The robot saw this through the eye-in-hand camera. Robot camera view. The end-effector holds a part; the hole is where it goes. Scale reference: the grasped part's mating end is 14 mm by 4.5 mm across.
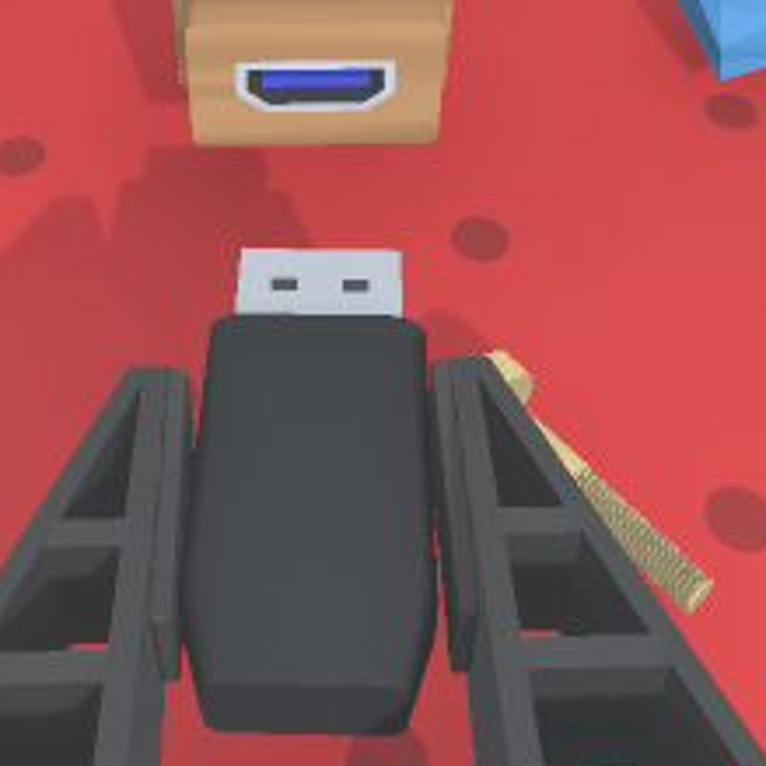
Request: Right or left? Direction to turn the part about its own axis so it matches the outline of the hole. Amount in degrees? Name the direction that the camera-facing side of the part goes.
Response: 1° right
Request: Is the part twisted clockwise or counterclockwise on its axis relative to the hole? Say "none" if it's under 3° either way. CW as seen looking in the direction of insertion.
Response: none
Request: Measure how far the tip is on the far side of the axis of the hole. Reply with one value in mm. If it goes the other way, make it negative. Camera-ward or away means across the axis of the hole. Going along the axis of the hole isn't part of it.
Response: -1.4
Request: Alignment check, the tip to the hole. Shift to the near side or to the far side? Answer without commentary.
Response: far side
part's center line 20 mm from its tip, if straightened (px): (327, 468)
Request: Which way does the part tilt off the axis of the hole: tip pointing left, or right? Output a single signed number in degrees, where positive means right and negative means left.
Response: 3
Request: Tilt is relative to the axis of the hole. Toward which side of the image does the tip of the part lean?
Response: Right
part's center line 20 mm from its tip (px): (313, 463)
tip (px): (321, 265)
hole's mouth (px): (315, 86)
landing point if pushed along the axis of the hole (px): (315, 76)
